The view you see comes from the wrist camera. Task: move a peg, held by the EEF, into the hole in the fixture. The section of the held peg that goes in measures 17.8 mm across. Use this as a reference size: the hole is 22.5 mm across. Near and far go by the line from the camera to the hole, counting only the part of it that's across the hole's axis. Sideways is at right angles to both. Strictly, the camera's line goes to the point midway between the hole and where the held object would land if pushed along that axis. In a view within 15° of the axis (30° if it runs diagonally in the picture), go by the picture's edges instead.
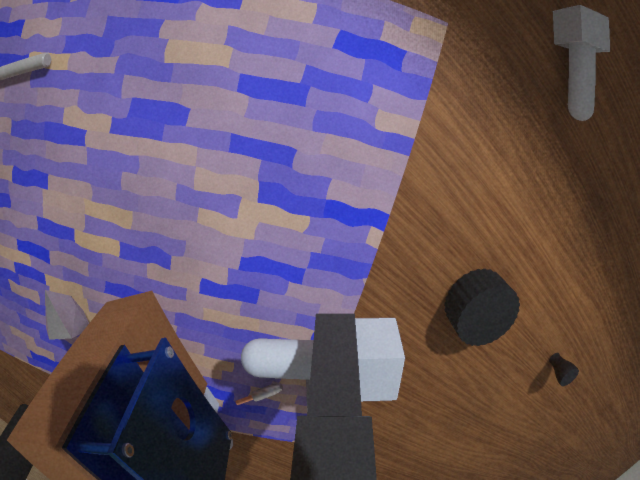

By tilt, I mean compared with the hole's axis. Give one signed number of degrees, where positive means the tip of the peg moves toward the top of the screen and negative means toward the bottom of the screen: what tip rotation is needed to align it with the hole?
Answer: -13

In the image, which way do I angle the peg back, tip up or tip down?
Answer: Tip down

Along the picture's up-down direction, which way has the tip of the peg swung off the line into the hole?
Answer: Upward

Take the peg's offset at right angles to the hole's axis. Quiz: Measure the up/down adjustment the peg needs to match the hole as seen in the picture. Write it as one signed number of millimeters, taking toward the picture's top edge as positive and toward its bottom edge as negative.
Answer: -26 mm

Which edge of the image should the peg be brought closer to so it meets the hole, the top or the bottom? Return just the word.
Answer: bottom

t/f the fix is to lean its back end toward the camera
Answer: true

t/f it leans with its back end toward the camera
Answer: false
